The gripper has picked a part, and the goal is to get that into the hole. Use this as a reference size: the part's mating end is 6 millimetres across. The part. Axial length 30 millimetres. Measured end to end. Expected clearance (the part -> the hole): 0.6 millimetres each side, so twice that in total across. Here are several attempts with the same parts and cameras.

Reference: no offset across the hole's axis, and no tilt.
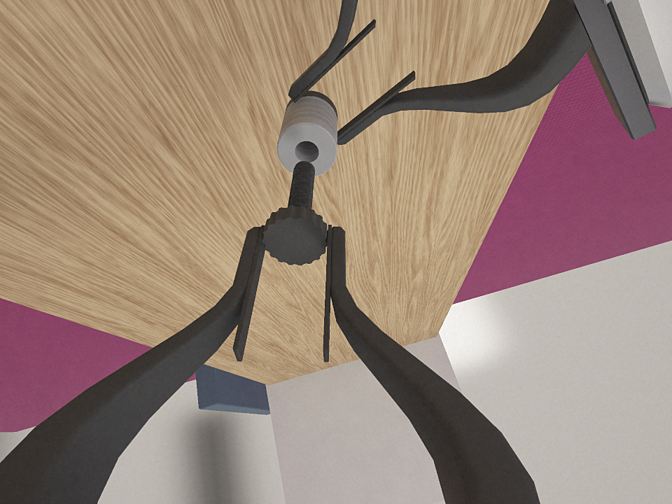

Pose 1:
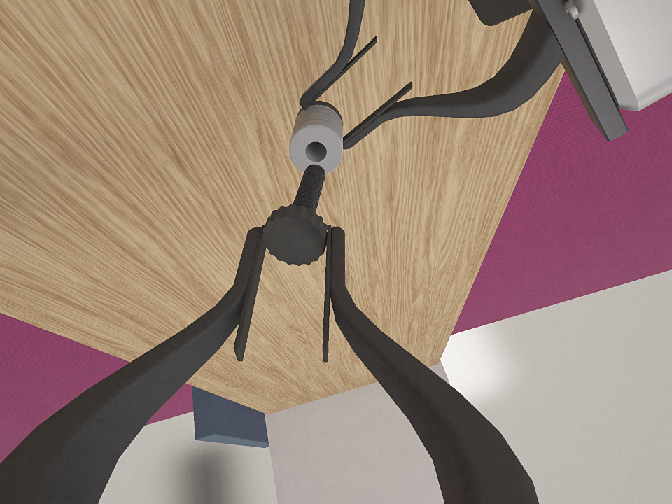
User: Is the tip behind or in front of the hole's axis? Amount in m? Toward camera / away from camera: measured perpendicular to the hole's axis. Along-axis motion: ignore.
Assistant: In front, 0.0038 m
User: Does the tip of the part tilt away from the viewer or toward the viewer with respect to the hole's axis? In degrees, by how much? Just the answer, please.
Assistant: Toward, 3°
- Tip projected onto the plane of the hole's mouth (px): x=318, y=141
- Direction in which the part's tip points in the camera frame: [0.12, -0.66, 0.74]
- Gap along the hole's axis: 0.0216 m

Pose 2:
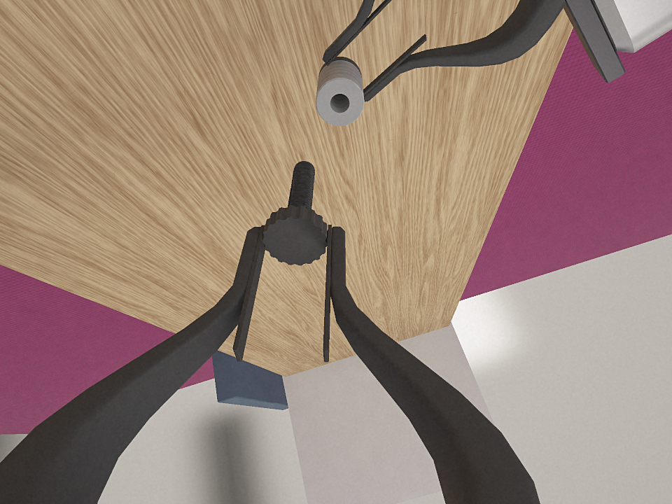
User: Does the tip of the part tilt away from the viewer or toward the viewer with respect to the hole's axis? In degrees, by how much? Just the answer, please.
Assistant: 0°
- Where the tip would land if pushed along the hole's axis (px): x=313, y=101
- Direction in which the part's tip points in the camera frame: [0.02, -0.70, 0.72]
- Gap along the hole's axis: 0.0465 m

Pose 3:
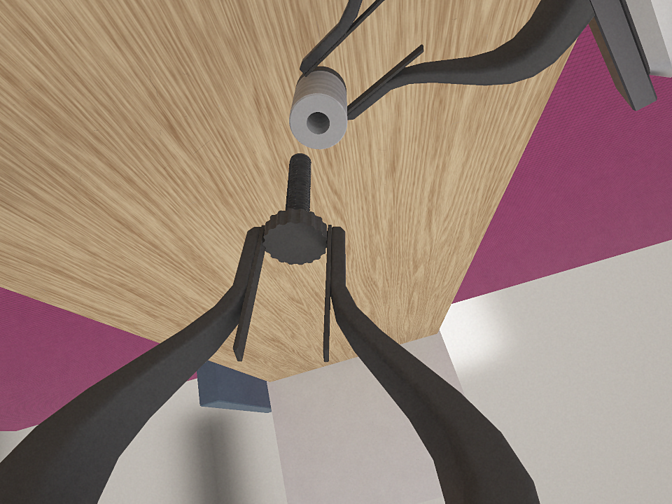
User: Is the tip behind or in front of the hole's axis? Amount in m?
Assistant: Behind, 0.0024 m
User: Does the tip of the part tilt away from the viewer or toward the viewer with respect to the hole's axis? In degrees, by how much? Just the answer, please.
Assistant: Toward, 6°
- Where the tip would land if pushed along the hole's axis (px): x=305, y=128
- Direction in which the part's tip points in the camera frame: [-0.02, -0.77, 0.64]
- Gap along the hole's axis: 0.0193 m

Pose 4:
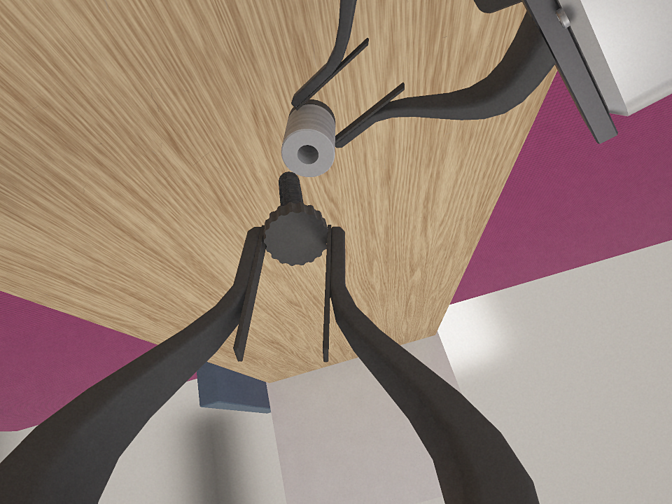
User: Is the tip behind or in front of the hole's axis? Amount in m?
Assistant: In front, 0.0034 m
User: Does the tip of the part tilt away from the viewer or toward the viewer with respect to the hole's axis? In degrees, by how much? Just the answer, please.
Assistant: Away, 9°
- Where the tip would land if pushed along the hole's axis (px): x=295, y=143
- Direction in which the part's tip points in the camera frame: [-0.15, -0.59, 0.80]
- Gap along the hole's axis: 0.0219 m
